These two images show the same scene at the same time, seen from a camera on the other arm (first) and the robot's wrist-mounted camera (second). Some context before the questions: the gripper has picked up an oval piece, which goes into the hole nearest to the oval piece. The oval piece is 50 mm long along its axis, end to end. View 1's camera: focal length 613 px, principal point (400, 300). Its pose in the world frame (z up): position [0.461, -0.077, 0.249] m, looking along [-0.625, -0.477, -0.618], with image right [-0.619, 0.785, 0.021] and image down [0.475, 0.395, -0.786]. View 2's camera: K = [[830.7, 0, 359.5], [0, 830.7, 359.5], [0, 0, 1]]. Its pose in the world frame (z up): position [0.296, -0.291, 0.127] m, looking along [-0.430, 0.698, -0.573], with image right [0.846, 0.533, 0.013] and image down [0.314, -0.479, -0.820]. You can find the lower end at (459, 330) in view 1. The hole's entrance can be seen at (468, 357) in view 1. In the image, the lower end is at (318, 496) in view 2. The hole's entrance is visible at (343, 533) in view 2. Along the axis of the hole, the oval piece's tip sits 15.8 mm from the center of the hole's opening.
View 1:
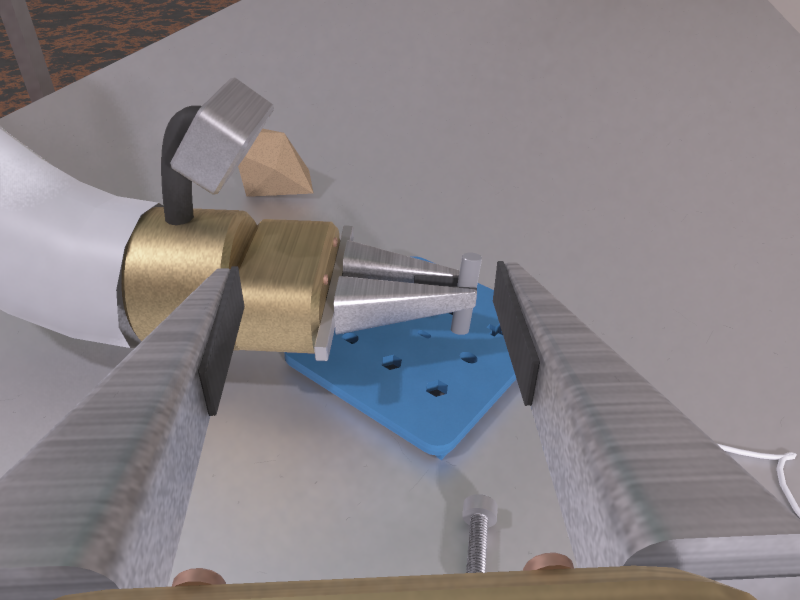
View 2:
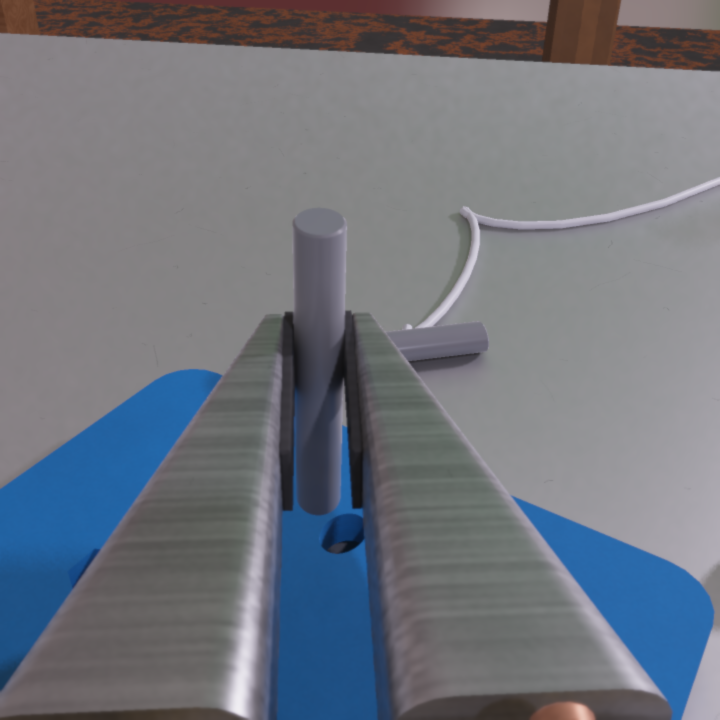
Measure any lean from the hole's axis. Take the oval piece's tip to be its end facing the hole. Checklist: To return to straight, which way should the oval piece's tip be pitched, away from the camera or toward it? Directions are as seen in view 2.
The tip should be pitched 3° away from the camera.

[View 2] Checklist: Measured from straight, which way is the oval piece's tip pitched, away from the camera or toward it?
The tip is pitched 3° toward the camera.

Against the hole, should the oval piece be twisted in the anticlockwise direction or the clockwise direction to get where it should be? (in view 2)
clockwise

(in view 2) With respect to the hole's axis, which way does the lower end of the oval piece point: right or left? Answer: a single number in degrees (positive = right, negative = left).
-1

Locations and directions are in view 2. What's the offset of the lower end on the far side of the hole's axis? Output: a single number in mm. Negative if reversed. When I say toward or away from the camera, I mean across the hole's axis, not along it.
-6.3
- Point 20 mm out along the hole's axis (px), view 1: (472, 330)
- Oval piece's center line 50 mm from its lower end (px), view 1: (472, 256)
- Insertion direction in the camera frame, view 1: [-0.02, 0.79, 0.62]
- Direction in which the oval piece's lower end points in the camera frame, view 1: [-0.06, 0.77, 0.63]
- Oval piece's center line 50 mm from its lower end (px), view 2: (319, 221)
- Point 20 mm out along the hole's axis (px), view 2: (343, 452)
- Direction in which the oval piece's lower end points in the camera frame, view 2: [-0.03, 0.84, 0.54]
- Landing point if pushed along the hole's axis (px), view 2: (319, 559)
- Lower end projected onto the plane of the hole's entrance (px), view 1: (457, 351)

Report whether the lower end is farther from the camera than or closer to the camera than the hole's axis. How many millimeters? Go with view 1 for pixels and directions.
Farther, 3.9 mm

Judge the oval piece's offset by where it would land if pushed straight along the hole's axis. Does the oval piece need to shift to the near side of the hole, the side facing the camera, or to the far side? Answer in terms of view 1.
near
